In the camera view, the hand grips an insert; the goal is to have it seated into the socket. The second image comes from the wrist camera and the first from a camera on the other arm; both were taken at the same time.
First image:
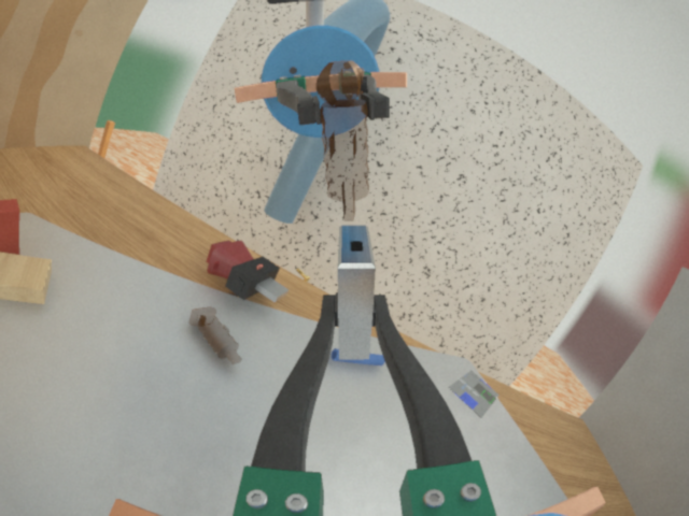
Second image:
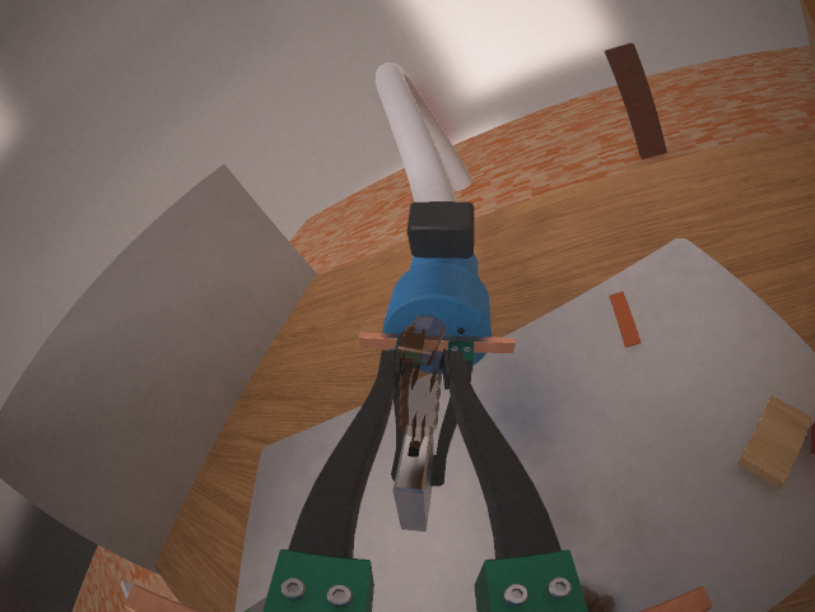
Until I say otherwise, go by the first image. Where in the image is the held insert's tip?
(349, 216)

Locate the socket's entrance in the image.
(356, 246)

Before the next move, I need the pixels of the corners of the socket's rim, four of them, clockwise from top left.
(350, 241), (362, 241), (363, 251), (350, 251)

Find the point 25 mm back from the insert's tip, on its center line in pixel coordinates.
(346, 154)

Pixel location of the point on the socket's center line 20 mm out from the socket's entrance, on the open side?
(357, 196)

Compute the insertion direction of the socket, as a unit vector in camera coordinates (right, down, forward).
[0.00, 0.88, 0.48]

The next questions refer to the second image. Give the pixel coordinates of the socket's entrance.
(414, 448)

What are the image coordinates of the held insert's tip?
(417, 441)

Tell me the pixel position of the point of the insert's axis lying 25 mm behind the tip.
(420, 396)

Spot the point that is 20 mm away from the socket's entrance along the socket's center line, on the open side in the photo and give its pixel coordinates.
(411, 421)

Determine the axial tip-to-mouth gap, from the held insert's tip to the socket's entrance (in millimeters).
10.9

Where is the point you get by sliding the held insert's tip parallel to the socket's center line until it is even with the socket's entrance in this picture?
(418, 455)

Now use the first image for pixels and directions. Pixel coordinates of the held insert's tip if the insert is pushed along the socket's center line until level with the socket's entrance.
(349, 242)

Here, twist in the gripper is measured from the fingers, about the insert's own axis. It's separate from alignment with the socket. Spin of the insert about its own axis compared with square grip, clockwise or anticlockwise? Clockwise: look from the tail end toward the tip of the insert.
Clockwise

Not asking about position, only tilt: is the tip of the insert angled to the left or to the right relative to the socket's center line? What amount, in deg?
3° right

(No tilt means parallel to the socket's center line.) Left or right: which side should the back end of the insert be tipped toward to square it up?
Right

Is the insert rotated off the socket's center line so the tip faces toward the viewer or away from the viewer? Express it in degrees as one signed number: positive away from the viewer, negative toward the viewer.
+10

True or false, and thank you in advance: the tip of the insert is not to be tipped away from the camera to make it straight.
True

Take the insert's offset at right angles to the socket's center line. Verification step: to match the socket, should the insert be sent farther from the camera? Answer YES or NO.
NO

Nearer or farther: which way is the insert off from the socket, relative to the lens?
Farther
